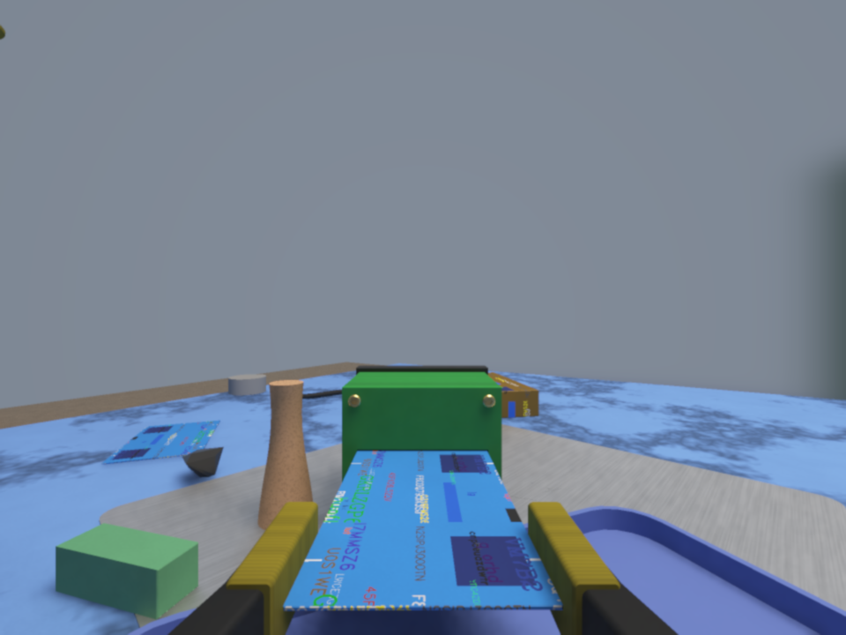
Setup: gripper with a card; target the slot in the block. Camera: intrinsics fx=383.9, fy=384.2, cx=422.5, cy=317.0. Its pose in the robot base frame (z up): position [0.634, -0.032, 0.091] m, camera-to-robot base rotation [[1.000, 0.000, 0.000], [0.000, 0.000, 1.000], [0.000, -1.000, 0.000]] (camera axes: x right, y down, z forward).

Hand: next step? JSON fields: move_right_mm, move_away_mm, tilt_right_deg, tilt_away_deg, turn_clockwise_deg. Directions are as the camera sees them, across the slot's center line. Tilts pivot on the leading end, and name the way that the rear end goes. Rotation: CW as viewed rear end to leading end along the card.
{"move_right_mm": 0.2, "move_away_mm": 0.0, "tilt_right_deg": 0, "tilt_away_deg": 0, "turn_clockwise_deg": 0}
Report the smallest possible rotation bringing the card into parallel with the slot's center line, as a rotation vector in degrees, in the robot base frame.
[0, 0, 0]
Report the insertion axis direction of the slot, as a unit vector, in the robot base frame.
[0.00, 1.00, 0.00]
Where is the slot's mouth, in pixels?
(422, 451)
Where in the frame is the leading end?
(422, 452)
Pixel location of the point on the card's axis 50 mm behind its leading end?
(422, 513)
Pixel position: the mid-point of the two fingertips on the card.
(423, 531)
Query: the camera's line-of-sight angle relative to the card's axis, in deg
19 degrees
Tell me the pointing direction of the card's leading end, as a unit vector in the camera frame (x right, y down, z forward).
[0.00, 0.00, 1.00]
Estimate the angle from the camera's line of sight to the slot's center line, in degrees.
19 degrees
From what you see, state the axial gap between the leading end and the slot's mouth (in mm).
0 mm
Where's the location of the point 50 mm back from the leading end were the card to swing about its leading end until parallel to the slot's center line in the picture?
(421, 513)
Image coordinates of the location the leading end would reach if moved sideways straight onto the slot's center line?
(422, 451)
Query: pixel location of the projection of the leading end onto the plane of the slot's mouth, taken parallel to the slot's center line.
(422, 451)
